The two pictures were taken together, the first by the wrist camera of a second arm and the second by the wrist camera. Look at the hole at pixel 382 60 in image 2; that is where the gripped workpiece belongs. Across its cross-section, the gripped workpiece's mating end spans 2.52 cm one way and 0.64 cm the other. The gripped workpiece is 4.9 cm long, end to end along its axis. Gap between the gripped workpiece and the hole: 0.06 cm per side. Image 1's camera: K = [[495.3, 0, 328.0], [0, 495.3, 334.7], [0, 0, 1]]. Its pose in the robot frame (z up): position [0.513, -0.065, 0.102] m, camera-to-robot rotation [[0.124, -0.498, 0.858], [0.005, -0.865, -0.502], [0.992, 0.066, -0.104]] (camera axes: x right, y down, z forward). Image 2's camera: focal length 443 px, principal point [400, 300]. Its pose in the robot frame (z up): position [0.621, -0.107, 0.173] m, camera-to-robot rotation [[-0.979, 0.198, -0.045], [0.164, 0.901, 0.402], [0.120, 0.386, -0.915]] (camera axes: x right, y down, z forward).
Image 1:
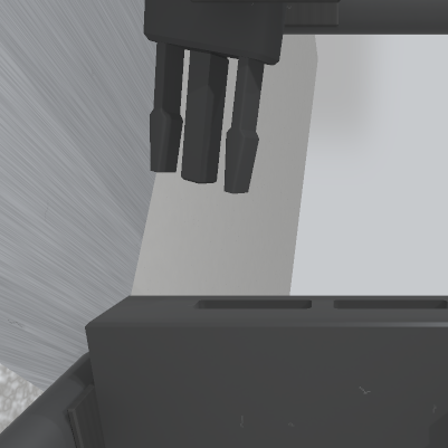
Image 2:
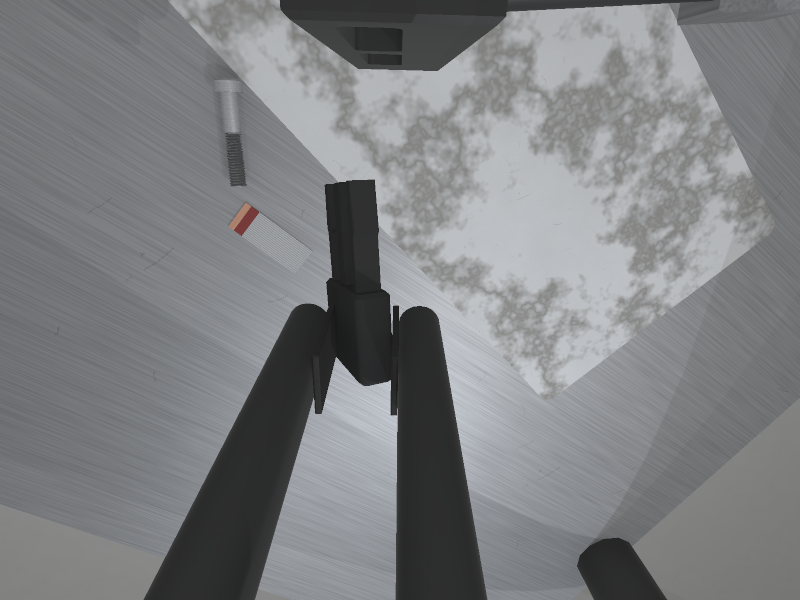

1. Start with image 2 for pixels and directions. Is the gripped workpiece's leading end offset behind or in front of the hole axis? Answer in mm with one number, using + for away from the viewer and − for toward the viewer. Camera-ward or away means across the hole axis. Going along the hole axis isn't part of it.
13.0
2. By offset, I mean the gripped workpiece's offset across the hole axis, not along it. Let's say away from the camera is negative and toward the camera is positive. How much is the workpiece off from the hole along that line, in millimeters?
-13.0 mm
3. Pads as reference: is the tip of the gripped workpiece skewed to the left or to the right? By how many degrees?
left, 4°
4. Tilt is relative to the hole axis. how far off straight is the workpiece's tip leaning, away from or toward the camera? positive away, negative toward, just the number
+11°
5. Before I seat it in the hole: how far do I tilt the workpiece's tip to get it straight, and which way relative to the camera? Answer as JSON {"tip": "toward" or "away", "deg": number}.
{"tip": "toward", "deg": 11}
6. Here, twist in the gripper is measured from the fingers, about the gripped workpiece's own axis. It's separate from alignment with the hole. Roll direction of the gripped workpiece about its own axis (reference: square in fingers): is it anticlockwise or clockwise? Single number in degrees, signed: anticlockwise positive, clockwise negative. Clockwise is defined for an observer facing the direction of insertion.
-23
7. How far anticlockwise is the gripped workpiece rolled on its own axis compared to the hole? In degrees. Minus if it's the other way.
-23
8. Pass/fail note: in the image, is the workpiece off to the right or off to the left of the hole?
Off to the left
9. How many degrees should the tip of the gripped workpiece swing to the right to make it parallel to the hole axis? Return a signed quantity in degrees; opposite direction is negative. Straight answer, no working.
3
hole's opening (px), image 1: [253, 304]
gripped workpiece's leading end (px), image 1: [198, 181]
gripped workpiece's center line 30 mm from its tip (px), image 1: [212, 30]
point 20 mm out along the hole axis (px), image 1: [248, 213]
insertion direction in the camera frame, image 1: [0.00, 0.94, 0.33]
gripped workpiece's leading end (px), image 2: [347, 182]
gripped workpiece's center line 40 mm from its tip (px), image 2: [358, 334]
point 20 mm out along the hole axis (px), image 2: [382, 163]
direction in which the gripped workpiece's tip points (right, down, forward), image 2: [-0.05, -0.97, -0.23]
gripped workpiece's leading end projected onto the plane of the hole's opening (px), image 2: [345, 63]
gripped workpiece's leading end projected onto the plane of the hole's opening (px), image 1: [208, 294]
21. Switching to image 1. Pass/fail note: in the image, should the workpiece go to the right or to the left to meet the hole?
To the right
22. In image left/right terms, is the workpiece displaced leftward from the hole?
Yes
